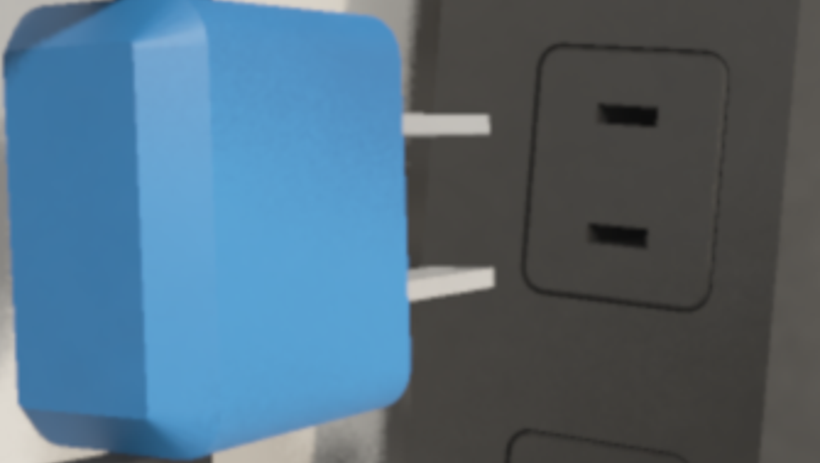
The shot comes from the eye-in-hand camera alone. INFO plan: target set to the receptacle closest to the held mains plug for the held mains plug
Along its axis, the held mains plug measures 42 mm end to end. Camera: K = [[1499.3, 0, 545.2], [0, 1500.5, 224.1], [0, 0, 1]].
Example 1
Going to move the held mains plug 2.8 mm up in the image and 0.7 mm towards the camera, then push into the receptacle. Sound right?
Not yet. Swing the held mains plug's tail end 2.6° up in the image and 5.5° towards the camera, pivoting on its tip. Roll it 5.5° clockwise, as seen from its tail end. Then make that move, and slide it straight in.
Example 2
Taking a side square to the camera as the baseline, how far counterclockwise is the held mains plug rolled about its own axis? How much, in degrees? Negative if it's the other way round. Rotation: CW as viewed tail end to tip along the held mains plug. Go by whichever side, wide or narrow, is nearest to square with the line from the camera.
-3.3
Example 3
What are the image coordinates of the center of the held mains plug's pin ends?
(461, 201)
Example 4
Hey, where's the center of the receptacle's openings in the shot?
(621, 175)
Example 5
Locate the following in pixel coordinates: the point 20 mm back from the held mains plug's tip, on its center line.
(311, 212)
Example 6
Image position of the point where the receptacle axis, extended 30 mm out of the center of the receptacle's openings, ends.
(495, 169)
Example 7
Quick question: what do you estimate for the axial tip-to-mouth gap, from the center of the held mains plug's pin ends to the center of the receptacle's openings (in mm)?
34.8
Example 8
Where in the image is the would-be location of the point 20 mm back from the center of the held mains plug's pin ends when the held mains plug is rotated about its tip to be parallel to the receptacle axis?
(333, 200)
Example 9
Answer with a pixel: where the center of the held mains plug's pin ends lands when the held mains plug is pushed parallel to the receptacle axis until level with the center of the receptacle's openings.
(615, 201)
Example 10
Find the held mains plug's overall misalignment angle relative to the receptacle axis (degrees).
6.1
